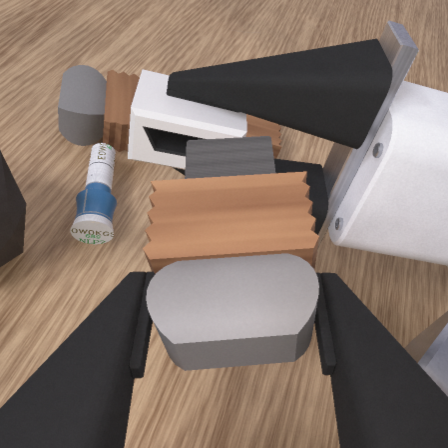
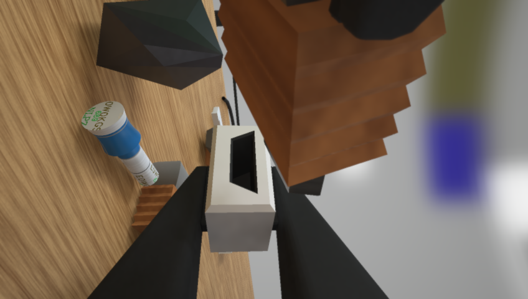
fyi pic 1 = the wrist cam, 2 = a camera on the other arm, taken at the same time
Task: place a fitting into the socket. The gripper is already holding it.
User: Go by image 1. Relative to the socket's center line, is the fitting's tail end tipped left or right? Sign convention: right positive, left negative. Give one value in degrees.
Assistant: 2
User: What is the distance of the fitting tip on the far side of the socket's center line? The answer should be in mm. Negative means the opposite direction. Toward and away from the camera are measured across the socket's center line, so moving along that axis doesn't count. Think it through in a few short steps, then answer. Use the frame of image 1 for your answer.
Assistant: Image 1: tip at (229, 146), socket at (184, 145)
Image 2: tip at (286, 163), socket at (243, 158)
Let g be the gap along the axis, d the offset away from image 1's camera, and s the offset to the right in image 1
s ≈ 13.9 mm
In image 1 it looks -2.0 mm out along the axis: 0.56 g + 0.82 d - 0.07 s = -2.0
In image 2 it looks -1.0 mm out along the axis: 0.67 g - 0.11 d - 0.73 s = -1.0
Solving: g = 12.1 mm, d = -9.5 mm
Answer: -9.5
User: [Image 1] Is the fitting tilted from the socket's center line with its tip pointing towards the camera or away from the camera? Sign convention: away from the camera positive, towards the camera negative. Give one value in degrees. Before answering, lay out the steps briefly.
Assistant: If it were straight, the fitting would be seen about 34° from end-on
It's seen about 40° from end-on
Its tail end leans 40 - 34 = 6° away from the camera, so its tip points towards the camera
Answer: -6
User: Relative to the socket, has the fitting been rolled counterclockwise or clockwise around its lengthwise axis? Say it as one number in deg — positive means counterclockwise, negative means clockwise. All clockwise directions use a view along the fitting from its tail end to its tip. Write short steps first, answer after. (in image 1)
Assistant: Across its tip, its midline runs from (191, 148) to (267, 144)
Matched to the socket, that would run from (191, 139) to (266, 152)
So it's rolled about 16° counterclockwise
Answer: 16
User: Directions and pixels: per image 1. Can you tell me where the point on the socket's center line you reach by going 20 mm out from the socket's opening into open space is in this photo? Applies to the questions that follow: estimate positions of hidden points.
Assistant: (180, 184)
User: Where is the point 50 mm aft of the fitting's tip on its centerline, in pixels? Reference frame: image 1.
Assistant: (235, 290)
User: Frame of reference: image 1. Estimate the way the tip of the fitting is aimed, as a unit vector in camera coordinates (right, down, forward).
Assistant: [-0.09, -0.79, 0.61]
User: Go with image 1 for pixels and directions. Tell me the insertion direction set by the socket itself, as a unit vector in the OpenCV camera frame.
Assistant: [-0.07, -0.72, 0.70]
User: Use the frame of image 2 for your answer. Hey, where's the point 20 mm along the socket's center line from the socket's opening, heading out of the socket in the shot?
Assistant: (244, 109)
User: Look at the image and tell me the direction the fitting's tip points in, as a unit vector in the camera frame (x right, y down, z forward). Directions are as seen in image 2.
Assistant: [0.03, 0.65, 0.76]
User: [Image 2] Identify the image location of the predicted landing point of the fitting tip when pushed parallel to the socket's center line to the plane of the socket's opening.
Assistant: (281, 190)
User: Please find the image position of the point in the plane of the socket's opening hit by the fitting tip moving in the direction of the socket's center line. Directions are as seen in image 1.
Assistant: (229, 124)
